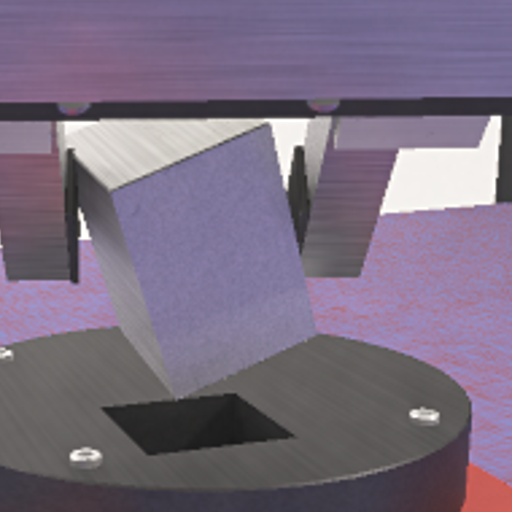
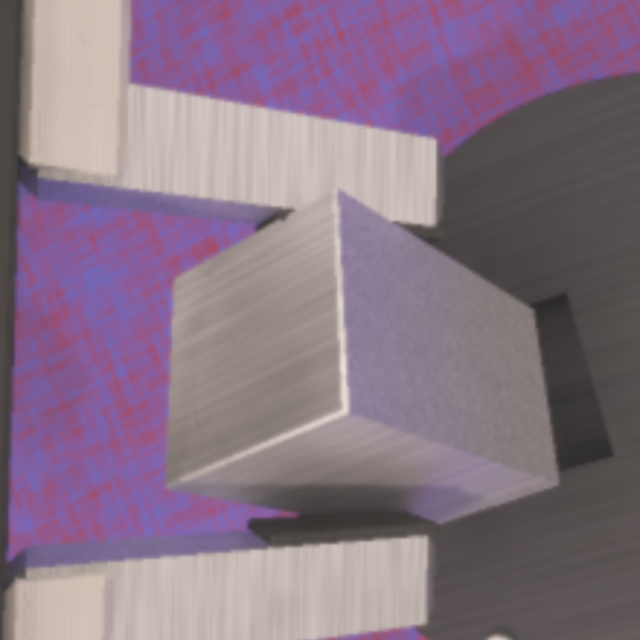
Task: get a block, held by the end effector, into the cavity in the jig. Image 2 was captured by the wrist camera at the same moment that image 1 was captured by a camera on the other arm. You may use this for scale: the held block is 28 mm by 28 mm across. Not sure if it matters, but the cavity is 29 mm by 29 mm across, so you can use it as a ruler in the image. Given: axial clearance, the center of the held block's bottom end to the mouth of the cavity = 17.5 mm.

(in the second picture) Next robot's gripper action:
Tilt the block's rear end 16.9° toward the bottom of the picture and 17.2° to the near side, pivoting on its leading end. Move the block 0.0036 m toward the top of the picture and 0.0014 m to the near side. Then slide it straight in.

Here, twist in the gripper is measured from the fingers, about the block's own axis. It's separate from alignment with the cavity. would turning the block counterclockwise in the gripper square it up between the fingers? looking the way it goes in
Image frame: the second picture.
no

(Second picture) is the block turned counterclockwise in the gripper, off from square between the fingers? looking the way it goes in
yes
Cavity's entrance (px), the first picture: (194, 421)
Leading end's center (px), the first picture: (215, 334)
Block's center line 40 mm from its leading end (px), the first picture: (160, 140)
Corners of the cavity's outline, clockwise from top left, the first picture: (100, 407), (234, 392), (297, 437), (147, 455)
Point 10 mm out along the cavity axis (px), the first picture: (194, 371)
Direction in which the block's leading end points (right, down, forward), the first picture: [0.27, 0.79, 0.56]
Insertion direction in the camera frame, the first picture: [0.01, 0.96, 0.28]
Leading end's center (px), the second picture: (470, 422)
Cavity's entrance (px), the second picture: (511, 397)
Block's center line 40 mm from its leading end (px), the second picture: (261, 341)
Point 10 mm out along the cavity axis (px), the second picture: (493, 398)
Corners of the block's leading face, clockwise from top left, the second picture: (394, 370), (534, 310), (560, 484), (407, 535)
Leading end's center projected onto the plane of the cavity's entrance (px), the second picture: (505, 418)
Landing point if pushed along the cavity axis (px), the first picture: (214, 423)

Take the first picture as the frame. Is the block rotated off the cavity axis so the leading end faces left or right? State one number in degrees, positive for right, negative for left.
13.8

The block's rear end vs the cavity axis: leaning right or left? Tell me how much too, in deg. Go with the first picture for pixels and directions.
Left, 13.8°
